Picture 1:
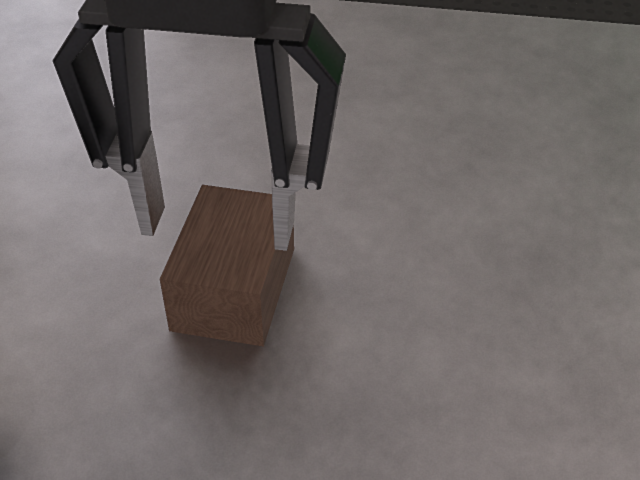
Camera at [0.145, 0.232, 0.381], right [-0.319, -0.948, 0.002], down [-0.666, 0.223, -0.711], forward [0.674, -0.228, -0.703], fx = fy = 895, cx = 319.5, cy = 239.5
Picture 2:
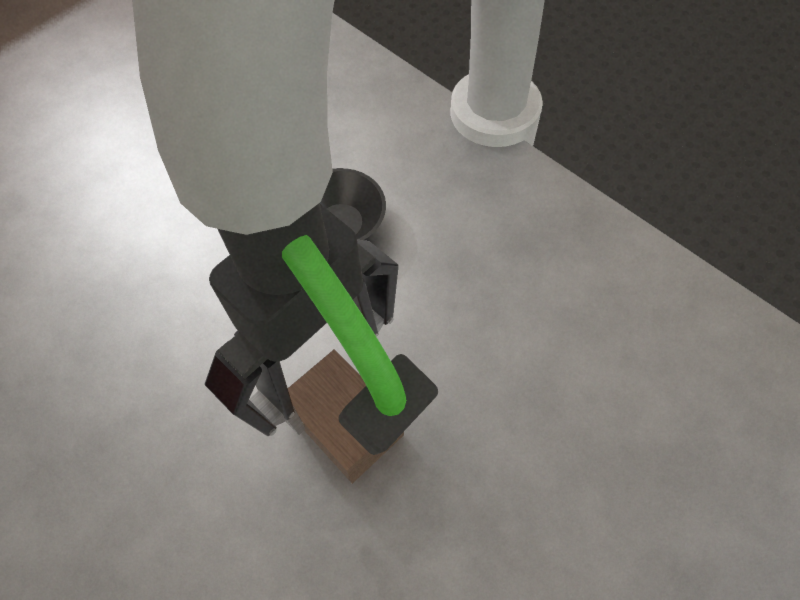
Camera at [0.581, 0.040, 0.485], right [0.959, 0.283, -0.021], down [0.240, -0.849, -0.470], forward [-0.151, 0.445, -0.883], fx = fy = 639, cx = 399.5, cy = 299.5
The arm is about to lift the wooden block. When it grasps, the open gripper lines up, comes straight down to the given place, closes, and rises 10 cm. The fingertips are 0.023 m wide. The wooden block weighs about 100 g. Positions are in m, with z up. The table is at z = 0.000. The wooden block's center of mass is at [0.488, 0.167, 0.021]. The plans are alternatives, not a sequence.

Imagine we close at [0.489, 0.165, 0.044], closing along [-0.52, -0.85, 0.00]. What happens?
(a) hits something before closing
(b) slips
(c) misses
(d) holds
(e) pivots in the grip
c

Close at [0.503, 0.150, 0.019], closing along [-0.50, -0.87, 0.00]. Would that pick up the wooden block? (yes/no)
no

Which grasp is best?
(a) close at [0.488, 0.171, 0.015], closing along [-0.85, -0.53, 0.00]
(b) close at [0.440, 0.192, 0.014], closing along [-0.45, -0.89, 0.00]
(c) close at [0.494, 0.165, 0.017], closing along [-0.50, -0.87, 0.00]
(c)

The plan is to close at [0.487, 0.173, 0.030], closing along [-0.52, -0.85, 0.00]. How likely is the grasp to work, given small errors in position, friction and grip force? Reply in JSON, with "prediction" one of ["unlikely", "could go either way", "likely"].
{"prediction": "could go either way"}
